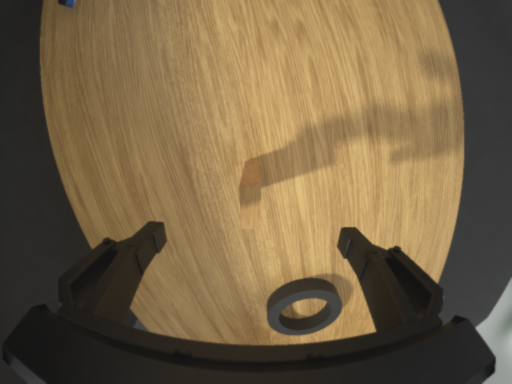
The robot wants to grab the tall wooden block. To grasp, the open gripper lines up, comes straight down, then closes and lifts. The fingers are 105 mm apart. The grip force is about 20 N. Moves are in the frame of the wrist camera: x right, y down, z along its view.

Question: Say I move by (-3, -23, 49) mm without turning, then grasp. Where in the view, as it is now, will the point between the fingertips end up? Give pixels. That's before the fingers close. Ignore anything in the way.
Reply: (248, 195)

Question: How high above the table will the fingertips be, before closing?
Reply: 51 mm

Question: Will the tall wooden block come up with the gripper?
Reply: Yes.
